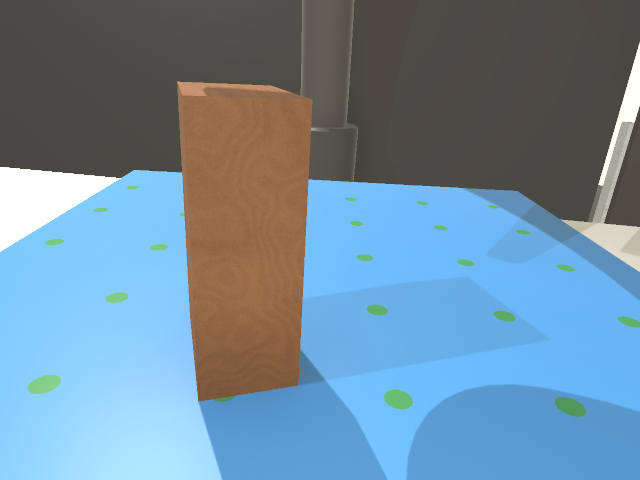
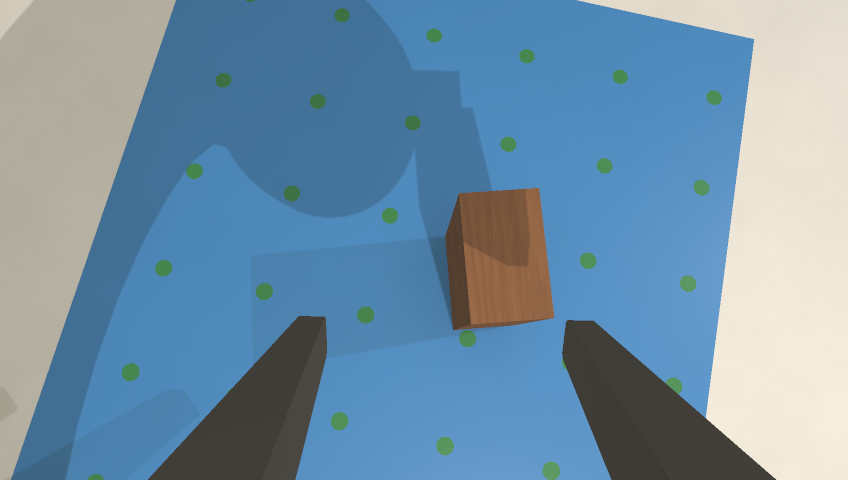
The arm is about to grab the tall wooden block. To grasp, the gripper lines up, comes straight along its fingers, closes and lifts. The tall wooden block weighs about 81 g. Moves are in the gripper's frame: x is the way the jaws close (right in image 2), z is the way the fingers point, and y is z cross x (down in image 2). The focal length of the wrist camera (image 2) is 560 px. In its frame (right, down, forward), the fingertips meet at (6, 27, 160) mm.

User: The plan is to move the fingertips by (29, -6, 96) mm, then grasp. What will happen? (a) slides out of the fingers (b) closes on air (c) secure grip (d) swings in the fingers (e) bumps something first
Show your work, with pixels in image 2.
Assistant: Open fingertips: (425, 216) and (577, 218)
Their height above the table: 51 mm
Way in: clear.
The fingers overlap it by 45 mm from their tips.
Width at the pads: 30 mm
Once gripped, the pads press on it head-on.
Weight: about 81 g
Center of mass: (489, 269)
The pads can hold that.
Answer: c
